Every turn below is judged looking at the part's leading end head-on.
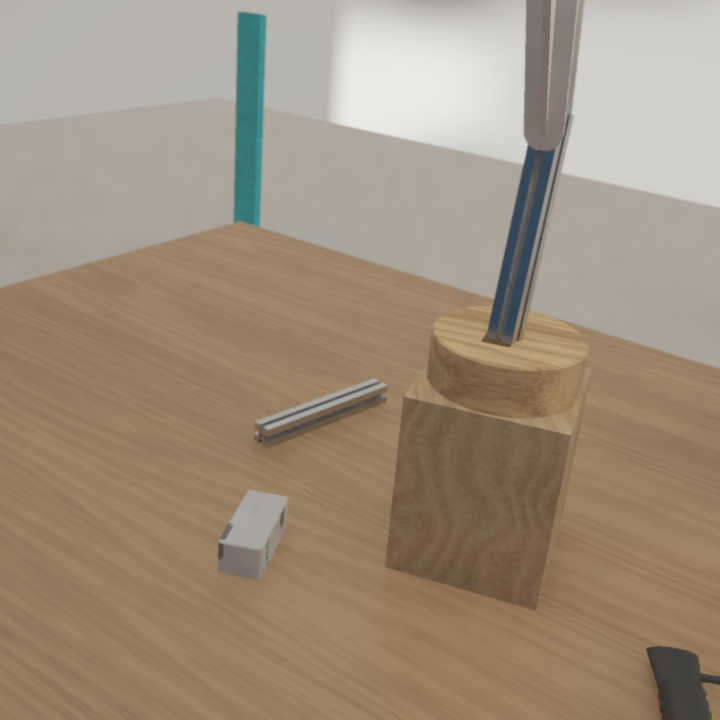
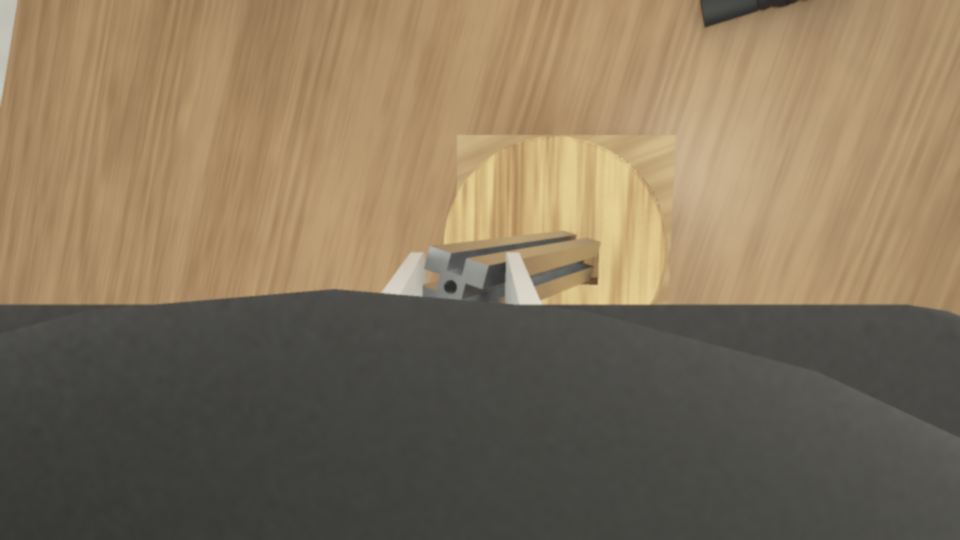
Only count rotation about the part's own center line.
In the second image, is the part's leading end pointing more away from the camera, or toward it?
away
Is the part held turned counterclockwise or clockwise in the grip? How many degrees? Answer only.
16 degrees counterclockwise
